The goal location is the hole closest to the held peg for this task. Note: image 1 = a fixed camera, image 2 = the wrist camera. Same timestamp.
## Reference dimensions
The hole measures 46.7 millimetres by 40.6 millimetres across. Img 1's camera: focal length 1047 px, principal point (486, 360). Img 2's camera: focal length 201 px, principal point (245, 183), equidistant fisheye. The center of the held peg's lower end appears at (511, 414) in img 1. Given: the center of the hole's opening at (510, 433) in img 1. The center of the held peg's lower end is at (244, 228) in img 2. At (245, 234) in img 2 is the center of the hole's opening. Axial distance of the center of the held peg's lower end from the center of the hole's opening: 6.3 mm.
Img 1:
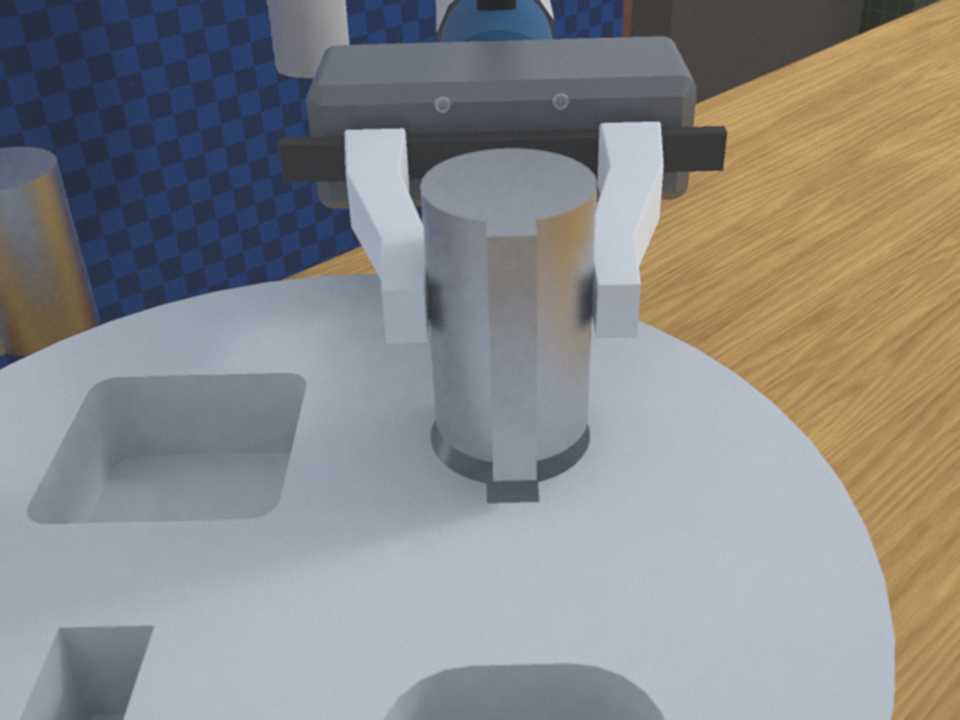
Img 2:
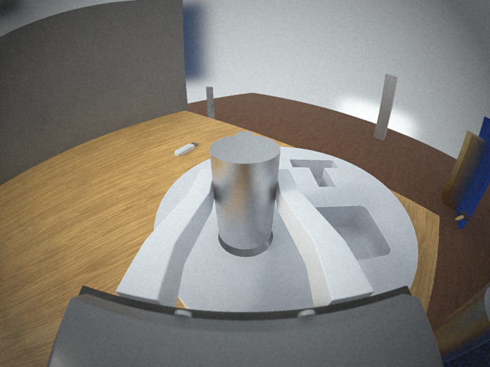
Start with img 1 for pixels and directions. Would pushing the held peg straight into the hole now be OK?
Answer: Yes. It's lined up and straight, so guide it straight in.
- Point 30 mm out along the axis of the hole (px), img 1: (508, 333)
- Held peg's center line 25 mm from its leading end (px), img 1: (510, 330)
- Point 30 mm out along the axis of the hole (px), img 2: (245, 203)
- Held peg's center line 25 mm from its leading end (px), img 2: (244, 201)
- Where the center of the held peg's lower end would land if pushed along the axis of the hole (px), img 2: (244, 234)
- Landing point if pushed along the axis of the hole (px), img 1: (512, 434)
